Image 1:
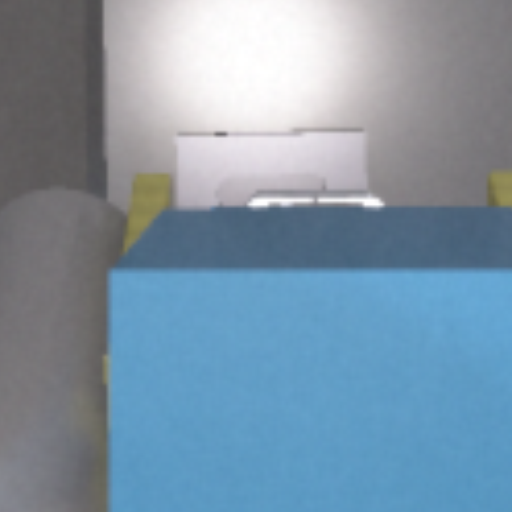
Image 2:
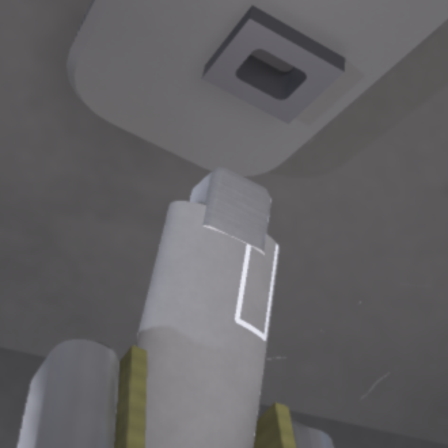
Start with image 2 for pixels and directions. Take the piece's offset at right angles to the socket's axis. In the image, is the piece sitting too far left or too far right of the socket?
Left
